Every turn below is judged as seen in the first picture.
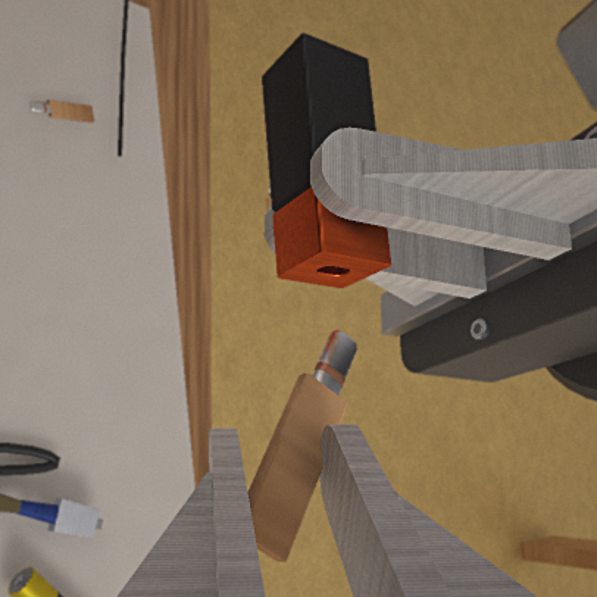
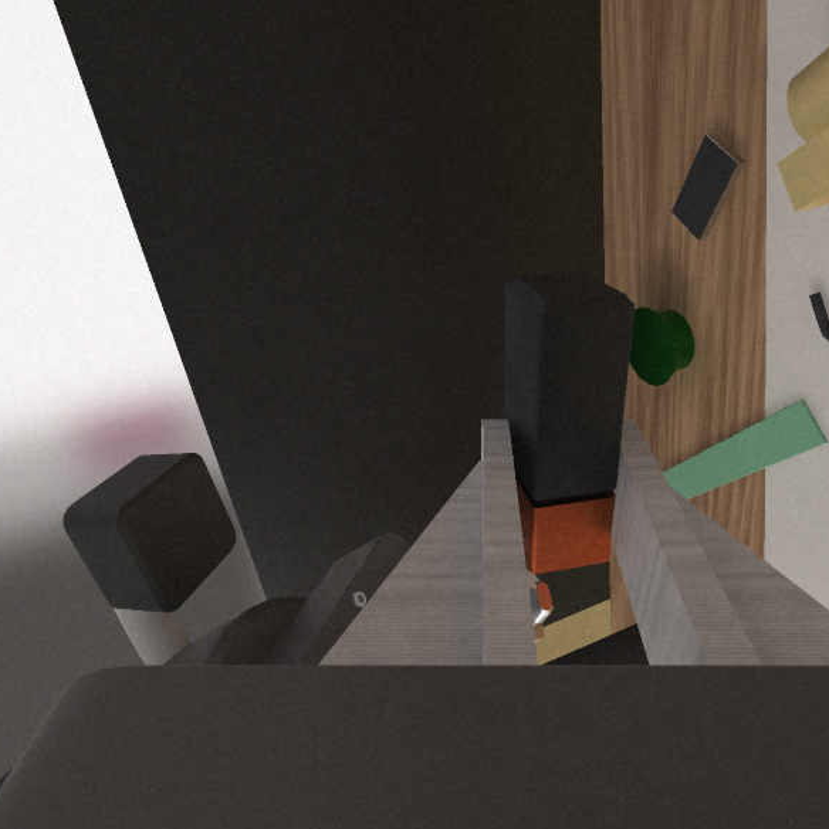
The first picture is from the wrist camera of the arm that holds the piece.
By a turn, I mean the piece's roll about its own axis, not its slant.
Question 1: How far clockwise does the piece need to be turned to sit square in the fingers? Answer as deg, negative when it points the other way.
-30.8
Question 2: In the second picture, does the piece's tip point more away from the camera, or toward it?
toward
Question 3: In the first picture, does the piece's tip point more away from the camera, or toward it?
away
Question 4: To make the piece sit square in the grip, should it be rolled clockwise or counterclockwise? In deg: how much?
counterclockwise, 30.8°
